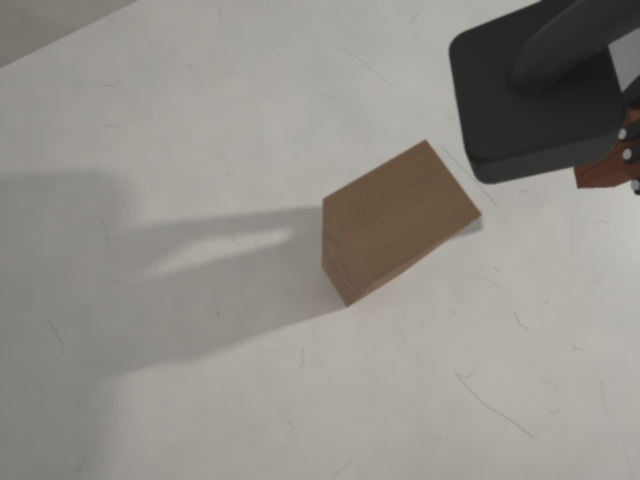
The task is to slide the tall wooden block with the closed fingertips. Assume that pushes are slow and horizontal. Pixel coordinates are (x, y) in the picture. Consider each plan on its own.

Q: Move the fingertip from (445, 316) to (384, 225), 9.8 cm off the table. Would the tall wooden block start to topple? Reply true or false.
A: true

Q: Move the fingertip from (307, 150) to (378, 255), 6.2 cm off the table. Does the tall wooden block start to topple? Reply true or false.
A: true
